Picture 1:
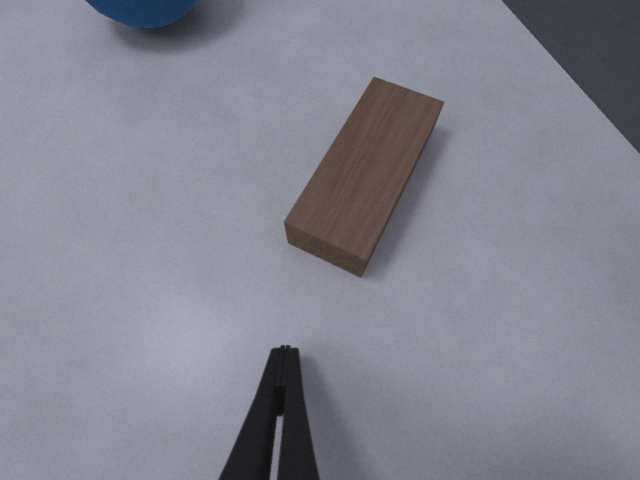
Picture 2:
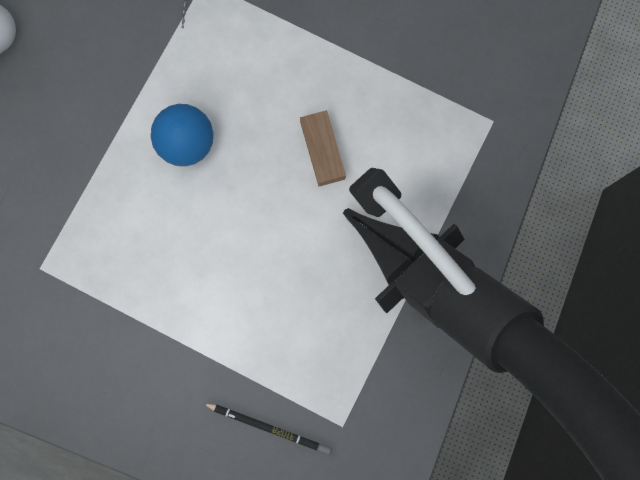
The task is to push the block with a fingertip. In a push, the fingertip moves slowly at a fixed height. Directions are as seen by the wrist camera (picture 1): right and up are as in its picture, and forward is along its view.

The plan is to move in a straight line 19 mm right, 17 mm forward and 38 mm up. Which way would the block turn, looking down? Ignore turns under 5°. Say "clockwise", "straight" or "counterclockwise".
straight

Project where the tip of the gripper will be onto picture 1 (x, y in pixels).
(347, 232)

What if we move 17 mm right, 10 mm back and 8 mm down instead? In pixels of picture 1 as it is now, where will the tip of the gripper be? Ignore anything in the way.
(347, 401)
